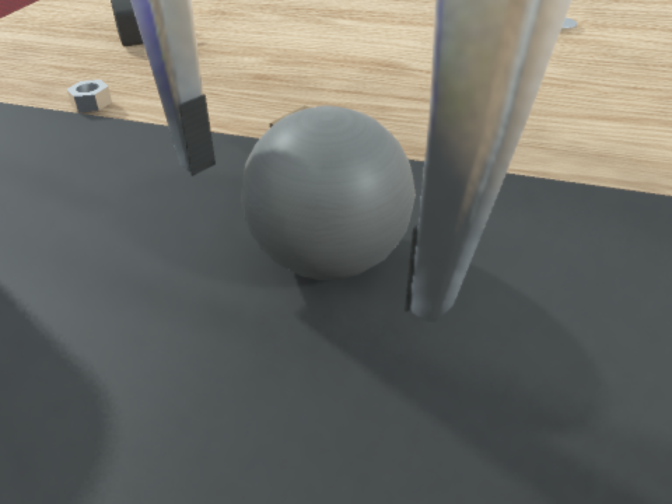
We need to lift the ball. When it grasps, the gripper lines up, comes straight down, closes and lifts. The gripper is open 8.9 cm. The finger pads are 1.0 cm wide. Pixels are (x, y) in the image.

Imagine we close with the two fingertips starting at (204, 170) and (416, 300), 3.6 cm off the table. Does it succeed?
No.
